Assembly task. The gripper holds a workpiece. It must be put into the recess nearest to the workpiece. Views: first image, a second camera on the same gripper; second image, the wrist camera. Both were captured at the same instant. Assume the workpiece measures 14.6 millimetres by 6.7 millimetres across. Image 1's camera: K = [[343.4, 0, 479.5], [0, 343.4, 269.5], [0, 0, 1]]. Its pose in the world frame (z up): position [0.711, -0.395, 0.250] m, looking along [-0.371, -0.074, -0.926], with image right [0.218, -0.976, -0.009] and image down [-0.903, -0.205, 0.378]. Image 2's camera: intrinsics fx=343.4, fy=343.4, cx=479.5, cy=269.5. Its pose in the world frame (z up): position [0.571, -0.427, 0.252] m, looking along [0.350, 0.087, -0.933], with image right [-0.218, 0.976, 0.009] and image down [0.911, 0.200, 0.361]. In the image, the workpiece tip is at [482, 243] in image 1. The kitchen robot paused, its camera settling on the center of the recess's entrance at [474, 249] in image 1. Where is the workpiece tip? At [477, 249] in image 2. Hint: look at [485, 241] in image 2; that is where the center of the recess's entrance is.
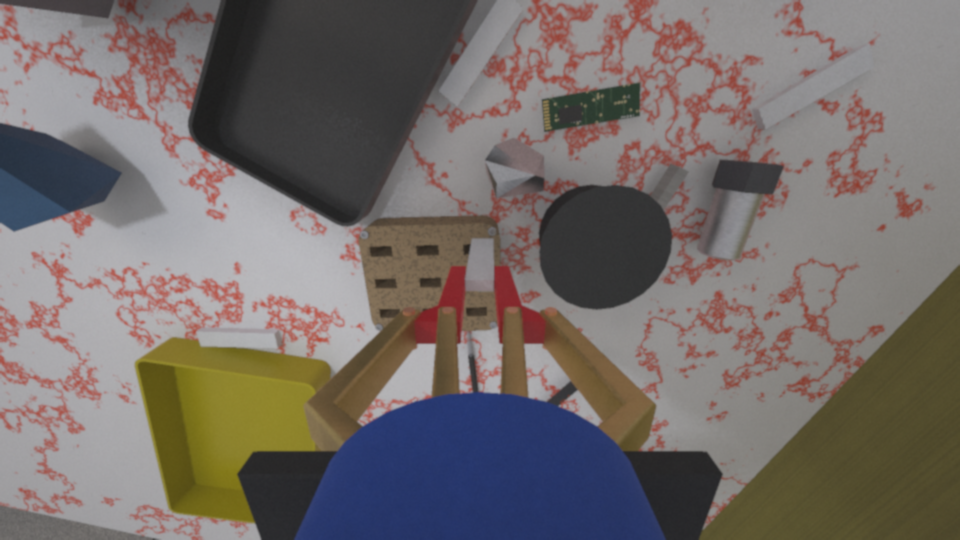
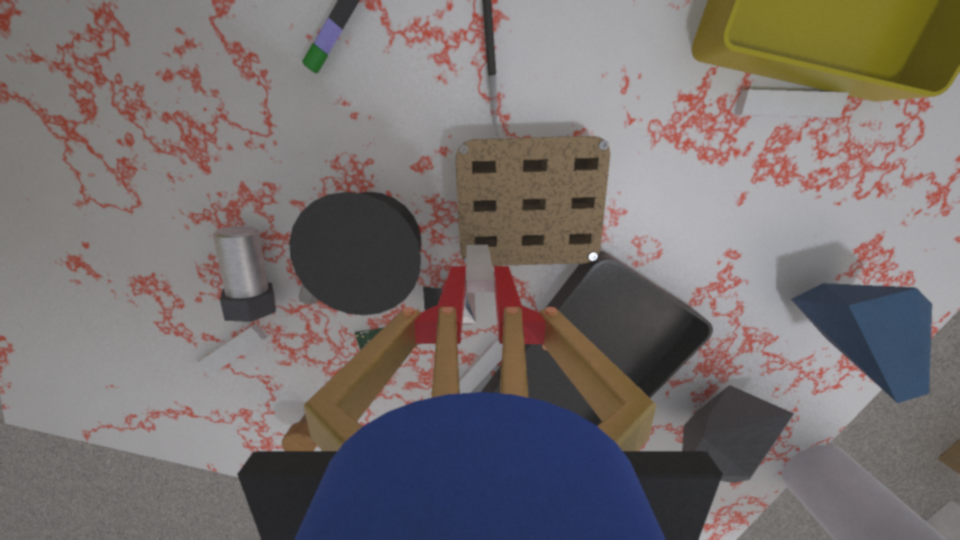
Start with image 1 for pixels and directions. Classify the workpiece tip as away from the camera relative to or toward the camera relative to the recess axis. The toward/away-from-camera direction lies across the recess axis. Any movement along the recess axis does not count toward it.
Toward
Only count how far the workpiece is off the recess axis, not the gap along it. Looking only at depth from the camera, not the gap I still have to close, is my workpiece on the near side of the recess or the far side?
It's on the near side.
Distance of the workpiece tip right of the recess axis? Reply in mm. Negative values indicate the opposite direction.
+5.6
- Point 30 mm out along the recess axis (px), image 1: [473, 265]
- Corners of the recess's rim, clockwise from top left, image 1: [462, 244], [485, 243], [485, 254], [463, 254]
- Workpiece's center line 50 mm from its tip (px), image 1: [480, 272]
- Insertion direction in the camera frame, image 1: [0.01, -0.38, 0.93]
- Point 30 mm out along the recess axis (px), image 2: [486, 255]
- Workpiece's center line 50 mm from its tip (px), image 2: [479, 275]
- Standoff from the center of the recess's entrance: 1.9 mm
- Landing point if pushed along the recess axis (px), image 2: [477, 248]
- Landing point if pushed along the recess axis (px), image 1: [482, 242]
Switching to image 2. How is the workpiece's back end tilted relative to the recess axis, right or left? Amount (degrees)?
Right, 1°
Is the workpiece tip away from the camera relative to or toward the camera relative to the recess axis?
Away
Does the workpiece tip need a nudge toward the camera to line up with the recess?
Yes
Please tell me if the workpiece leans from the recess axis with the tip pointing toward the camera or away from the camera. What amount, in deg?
Away, 1°
